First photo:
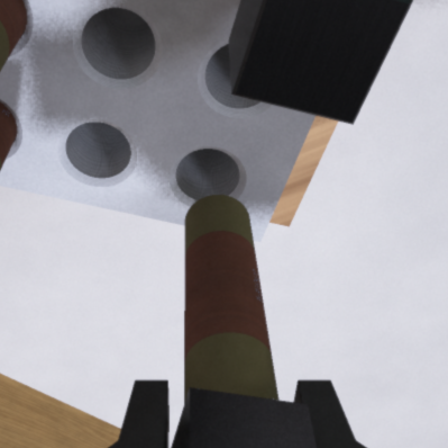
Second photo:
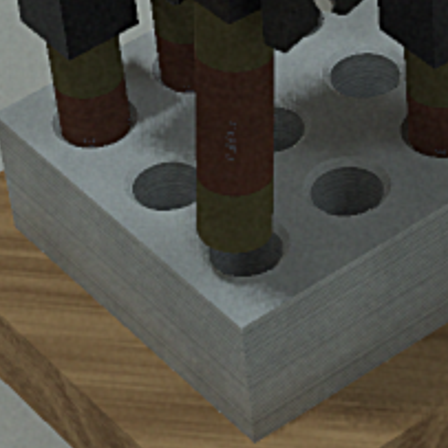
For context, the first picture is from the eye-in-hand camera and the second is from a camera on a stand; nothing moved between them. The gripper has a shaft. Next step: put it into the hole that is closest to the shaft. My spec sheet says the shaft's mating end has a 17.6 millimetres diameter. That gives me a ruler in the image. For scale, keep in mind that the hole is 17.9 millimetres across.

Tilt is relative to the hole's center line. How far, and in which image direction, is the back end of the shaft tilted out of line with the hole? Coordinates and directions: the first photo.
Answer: 1.9° to the right

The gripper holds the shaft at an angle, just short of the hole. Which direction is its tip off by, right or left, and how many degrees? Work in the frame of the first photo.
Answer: Left, 1.9 degrees

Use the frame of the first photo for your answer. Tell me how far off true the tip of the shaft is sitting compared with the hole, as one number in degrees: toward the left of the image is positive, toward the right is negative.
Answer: 1.9°

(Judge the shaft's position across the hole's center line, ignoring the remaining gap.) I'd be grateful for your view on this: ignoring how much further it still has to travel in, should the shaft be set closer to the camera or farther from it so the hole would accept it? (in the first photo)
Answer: closer

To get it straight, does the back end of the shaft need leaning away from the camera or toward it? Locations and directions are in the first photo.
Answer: Away from the camera

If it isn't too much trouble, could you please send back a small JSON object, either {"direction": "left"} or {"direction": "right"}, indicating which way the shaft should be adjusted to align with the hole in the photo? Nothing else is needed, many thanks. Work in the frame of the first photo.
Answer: {"direction": "left"}

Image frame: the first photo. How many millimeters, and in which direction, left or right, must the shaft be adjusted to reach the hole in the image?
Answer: 2.6 mm, left

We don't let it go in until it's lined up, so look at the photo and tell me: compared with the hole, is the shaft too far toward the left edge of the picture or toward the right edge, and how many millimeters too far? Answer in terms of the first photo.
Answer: Toward the right edge, 2.6 mm
